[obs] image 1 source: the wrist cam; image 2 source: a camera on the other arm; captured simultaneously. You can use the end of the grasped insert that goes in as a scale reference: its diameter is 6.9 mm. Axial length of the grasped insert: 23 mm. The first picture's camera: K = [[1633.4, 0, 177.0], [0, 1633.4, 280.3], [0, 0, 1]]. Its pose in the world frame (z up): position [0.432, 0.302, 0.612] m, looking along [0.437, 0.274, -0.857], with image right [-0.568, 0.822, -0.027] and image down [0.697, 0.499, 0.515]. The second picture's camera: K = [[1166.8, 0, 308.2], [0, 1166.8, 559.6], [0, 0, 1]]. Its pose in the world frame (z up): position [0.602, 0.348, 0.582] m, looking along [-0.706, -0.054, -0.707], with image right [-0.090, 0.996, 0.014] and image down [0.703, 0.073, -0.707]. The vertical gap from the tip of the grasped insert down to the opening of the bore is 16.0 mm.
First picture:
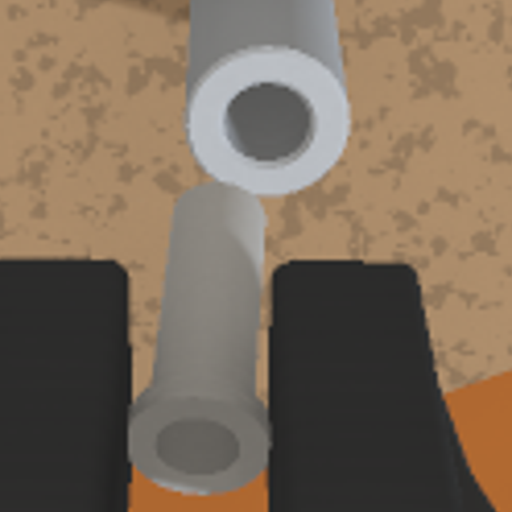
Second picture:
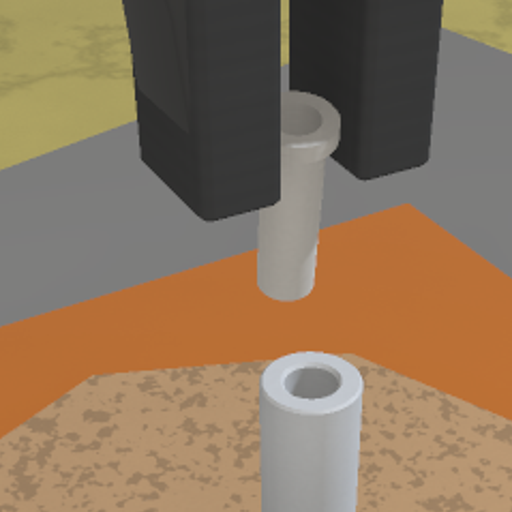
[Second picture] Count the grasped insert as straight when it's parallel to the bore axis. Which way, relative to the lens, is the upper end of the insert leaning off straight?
Toward the lens

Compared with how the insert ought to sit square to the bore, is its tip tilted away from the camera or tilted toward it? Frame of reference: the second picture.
Away from the camera

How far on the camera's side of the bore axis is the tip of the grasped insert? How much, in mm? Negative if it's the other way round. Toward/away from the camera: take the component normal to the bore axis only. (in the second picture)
2

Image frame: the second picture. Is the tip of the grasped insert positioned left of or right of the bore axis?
left

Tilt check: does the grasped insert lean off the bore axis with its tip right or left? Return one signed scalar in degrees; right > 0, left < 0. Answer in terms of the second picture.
-3

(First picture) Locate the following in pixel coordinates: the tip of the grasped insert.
(219, 218)

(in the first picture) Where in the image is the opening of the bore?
(266, 125)

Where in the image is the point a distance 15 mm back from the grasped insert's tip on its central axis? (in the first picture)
(205, 363)

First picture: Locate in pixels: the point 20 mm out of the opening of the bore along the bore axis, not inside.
(272, 246)

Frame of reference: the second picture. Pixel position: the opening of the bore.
(311, 380)

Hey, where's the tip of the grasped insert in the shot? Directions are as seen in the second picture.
(285, 280)

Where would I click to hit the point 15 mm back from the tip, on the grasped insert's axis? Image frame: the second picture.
(292, 178)

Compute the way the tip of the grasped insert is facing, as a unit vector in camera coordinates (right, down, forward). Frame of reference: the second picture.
[-0.07, 0.55, 0.83]

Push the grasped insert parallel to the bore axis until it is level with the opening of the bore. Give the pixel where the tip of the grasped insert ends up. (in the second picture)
(285, 388)

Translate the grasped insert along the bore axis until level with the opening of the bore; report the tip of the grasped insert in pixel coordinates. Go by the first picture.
(220, 124)
